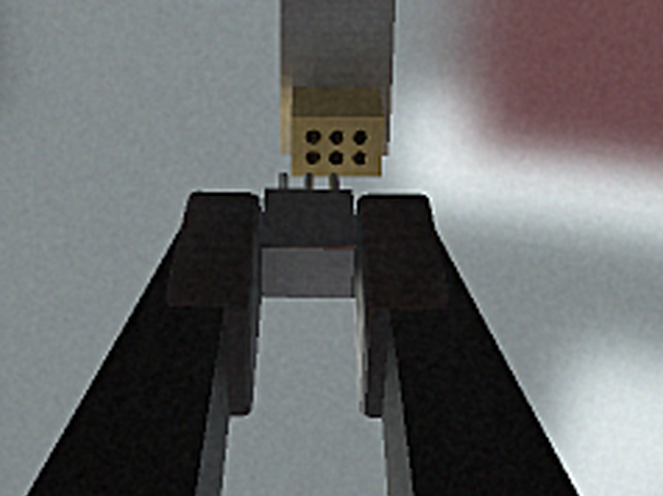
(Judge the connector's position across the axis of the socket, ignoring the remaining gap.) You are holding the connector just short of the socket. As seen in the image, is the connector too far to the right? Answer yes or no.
No
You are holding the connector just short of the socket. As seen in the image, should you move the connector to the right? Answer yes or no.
Yes
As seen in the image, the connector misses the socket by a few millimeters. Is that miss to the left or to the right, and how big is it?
To the left, 4.2 mm
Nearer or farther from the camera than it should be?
farther
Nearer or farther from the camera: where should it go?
nearer
